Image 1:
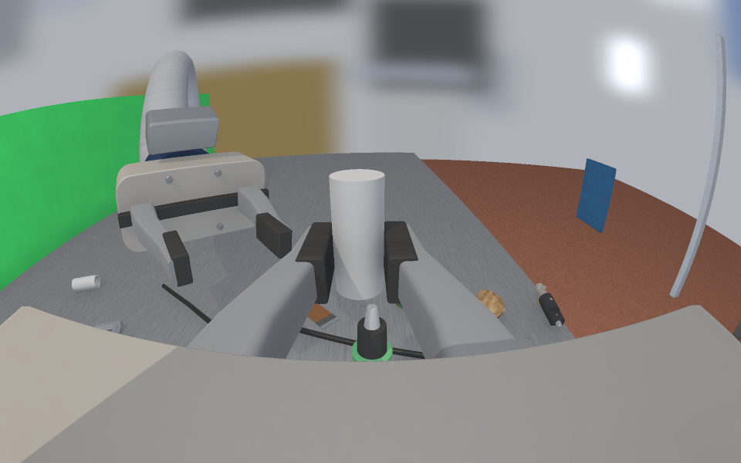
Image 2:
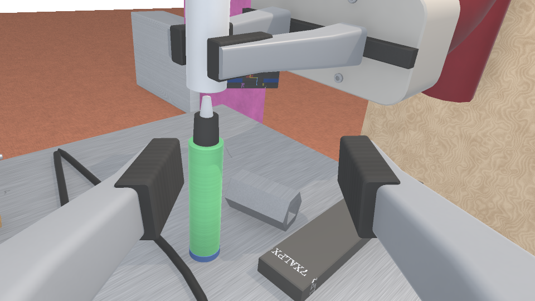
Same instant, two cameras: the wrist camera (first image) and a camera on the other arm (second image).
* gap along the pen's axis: 6.6 mm
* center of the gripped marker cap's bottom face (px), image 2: (206, 86)
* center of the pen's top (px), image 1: (372, 307)
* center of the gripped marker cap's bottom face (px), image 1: (359, 286)
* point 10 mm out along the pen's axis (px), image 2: (207, 74)
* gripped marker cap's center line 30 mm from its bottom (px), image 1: (357, 205)
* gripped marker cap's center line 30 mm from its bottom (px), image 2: (207, 10)
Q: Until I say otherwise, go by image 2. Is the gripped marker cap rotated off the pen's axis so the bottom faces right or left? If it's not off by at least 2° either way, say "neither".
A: neither
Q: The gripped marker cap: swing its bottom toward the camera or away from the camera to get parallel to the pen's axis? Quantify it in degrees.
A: 0°
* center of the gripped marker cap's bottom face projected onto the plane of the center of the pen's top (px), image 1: (360, 301)
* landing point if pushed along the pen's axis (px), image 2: (206, 101)
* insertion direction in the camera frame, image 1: [0.02, 0.91, 0.41]
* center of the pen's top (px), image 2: (206, 97)
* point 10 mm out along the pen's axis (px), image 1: (371, 283)
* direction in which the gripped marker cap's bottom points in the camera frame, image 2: [-0.09, 0.87, 0.48]
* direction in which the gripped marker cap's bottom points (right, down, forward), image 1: [0.02, 0.91, 0.41]
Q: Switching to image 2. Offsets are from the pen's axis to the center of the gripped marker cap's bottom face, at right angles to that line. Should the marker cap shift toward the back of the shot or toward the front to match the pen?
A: Toward the back
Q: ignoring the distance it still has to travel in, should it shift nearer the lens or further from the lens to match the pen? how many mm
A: further from the lens, 5.4 mm
